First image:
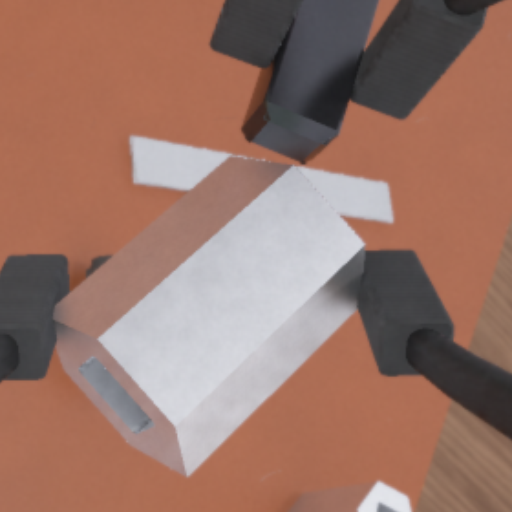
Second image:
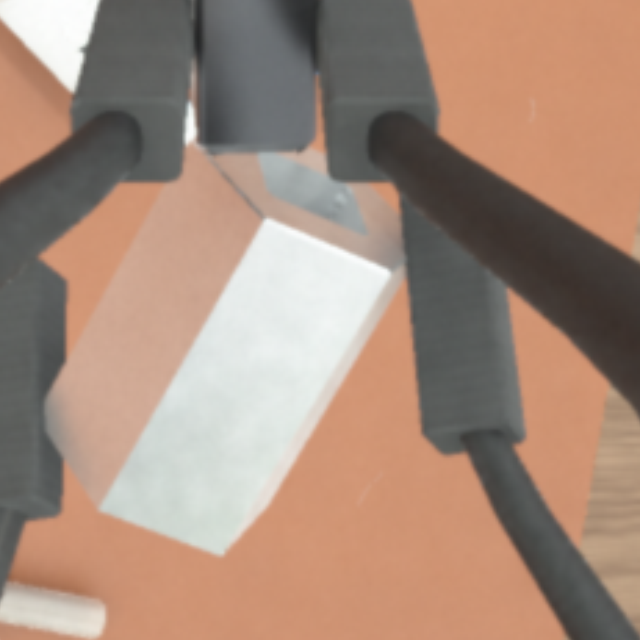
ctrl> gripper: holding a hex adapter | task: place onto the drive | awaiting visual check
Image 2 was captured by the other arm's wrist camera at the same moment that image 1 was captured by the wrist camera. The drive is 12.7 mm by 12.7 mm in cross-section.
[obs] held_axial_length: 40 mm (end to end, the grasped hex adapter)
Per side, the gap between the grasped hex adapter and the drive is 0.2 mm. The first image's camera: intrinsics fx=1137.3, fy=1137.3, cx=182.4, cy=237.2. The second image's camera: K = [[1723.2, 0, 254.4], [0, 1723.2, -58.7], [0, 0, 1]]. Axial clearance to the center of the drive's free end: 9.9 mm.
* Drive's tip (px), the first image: [285, 142]
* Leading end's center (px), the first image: [297, 228]
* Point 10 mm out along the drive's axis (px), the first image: [267, 199]
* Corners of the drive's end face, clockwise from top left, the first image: [265, 117], [328, 143], [304, 166], [244, 141]
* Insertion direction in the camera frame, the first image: [0.30, -0.89, 0.34]
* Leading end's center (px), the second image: [311, 190]
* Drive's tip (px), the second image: [252, 136]
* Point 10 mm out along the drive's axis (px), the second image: [252, 218]
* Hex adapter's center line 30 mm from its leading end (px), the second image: [190, 397]
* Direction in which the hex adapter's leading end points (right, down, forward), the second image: [0.47, -0.85, -0.23]
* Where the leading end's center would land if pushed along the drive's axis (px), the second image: [312, 110]
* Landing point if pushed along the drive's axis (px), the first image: [314, 173]

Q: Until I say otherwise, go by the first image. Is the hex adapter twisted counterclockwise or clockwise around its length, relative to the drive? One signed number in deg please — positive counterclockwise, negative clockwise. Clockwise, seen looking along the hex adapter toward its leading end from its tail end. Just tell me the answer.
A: -1

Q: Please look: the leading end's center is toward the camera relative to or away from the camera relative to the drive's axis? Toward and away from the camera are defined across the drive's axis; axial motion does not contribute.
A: Away

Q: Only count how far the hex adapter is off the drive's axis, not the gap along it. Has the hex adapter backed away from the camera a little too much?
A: Yes

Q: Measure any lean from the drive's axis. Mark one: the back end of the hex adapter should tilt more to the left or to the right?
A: right

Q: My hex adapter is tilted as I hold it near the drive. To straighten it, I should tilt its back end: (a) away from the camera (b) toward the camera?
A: a
